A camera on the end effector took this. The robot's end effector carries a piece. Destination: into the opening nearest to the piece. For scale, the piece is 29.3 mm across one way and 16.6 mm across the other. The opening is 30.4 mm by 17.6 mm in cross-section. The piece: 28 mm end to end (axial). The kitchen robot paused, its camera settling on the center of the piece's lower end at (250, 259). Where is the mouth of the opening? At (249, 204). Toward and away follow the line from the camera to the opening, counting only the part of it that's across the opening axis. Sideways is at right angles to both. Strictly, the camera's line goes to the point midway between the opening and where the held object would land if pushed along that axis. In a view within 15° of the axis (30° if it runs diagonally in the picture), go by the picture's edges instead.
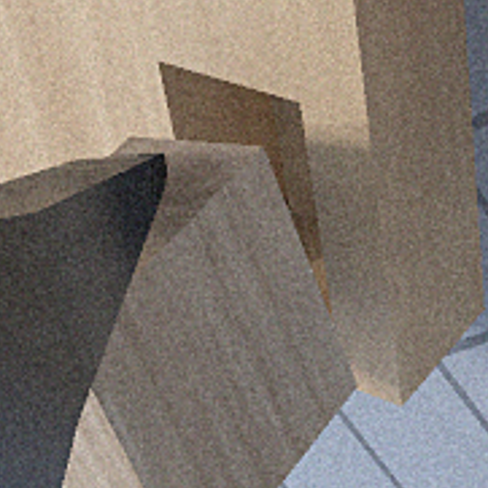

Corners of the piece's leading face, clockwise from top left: (142, 138), (263, 148), (353, 375), (239, 355)
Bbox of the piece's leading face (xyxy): [142, 138, 353, 375]
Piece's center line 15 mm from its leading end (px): (161, 357)
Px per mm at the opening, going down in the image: 9.7
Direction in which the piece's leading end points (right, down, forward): [0.49, -0.61, 0.62]

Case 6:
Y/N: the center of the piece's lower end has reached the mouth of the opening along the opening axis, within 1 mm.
No
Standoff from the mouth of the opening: 7.4 mm
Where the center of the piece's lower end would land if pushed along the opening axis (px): (293, 218)

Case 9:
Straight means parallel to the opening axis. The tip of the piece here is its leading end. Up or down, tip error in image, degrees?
Up 3°

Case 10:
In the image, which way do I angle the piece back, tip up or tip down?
Tip down

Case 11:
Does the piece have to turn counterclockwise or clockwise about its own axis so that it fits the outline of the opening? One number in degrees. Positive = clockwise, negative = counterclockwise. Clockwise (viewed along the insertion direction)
12

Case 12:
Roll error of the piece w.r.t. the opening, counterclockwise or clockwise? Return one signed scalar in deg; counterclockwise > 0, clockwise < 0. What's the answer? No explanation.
12

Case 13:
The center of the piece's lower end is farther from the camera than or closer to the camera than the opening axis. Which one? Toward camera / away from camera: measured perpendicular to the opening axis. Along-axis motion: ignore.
Closer

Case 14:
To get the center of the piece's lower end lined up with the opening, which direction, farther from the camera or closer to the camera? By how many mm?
3.7 mm farther
